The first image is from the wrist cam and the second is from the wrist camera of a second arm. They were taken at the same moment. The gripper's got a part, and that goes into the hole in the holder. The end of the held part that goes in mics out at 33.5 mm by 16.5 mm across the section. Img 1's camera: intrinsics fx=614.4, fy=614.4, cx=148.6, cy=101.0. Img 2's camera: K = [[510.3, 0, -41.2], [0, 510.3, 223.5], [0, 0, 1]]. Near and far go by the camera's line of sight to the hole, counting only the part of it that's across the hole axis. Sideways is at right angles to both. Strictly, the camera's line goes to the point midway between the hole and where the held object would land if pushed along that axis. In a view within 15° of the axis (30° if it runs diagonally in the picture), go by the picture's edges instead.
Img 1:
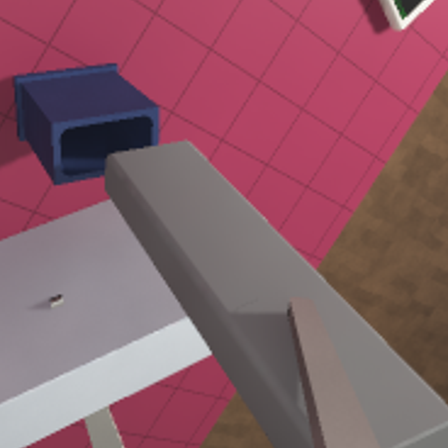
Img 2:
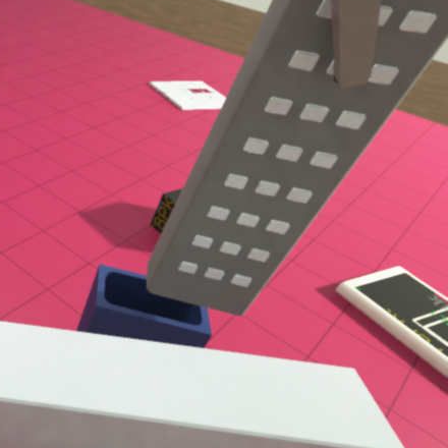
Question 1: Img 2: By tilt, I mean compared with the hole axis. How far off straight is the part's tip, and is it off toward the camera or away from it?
5.2°, away from the camera
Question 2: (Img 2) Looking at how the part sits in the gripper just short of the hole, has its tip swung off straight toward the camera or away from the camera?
Its tip has swung 5.2° away from the camera.
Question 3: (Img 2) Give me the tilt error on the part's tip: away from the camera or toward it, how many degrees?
Away from the camera, 5.2°
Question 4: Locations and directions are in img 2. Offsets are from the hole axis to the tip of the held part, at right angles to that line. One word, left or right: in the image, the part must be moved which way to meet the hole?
left
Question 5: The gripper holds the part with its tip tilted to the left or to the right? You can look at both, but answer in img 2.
The tip is tilted to the left.
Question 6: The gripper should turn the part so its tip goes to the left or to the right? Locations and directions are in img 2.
So the tip goes to the right.
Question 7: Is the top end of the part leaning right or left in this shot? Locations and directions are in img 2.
Right.
